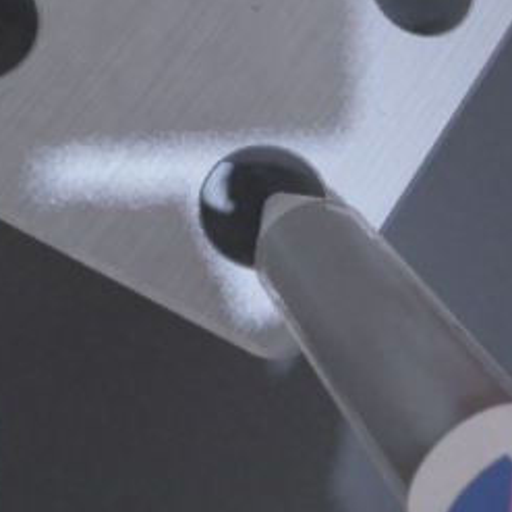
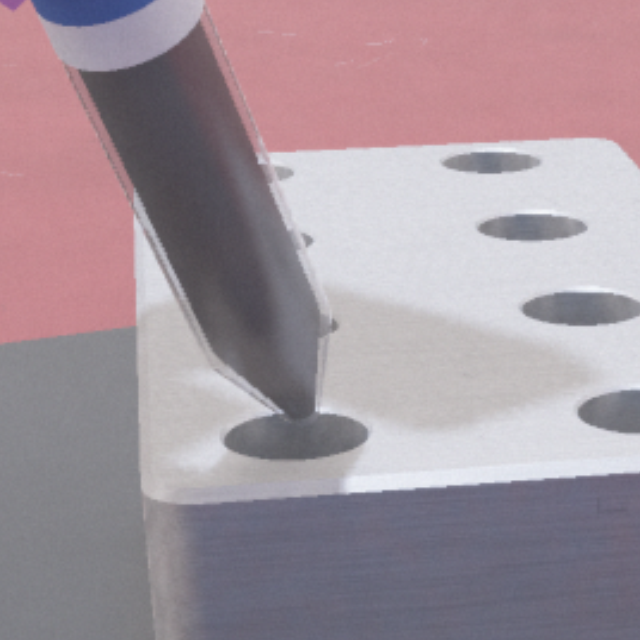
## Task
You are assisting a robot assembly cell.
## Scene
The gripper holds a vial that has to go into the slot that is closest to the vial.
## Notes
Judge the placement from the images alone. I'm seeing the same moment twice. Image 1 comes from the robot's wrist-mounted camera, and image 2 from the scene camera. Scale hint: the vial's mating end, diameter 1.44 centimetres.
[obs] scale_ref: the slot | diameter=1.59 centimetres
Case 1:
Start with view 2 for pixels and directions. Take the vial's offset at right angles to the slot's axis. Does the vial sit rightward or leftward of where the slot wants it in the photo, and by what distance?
Rightward, 1 mm

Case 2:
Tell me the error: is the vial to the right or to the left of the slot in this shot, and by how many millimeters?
To the right, 1 millimeter

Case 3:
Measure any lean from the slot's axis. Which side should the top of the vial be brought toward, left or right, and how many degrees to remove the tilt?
Right, 15°

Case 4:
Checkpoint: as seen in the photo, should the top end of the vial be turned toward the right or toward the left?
right

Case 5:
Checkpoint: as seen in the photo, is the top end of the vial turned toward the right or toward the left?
left

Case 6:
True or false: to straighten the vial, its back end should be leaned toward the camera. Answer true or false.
false
